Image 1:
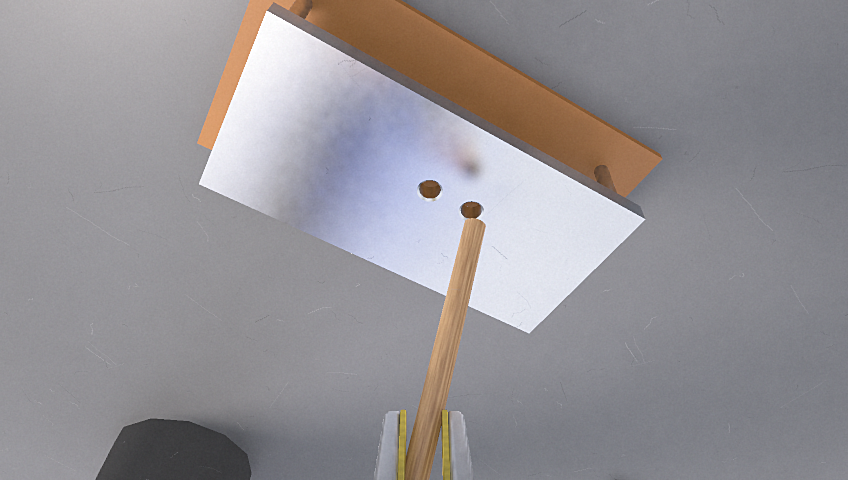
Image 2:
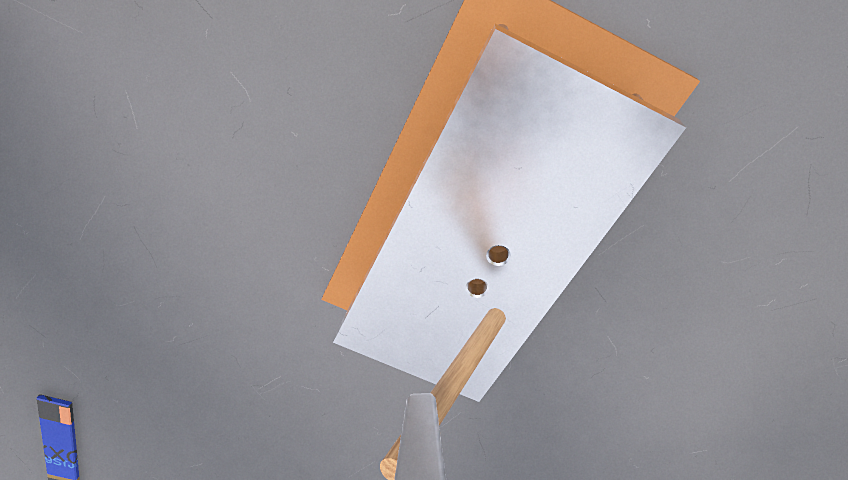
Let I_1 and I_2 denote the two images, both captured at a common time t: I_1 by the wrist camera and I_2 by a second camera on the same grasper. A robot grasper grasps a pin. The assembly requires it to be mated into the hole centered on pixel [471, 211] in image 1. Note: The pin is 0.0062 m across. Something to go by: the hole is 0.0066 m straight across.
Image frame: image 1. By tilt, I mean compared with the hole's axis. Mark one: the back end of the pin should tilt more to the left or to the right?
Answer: right

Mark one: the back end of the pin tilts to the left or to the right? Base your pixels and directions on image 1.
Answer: left

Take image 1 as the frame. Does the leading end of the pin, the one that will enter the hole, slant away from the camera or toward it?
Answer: toward

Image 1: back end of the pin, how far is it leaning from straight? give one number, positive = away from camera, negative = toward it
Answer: +17°

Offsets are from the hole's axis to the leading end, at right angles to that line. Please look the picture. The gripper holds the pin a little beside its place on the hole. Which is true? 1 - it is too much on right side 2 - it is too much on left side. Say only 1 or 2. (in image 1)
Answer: 1

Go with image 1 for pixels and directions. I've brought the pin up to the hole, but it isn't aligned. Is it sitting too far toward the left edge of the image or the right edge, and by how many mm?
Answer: The right edge, 1.0 mm

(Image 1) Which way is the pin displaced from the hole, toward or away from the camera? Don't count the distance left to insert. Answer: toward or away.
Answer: toward

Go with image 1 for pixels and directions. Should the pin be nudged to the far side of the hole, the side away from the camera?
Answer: Yes
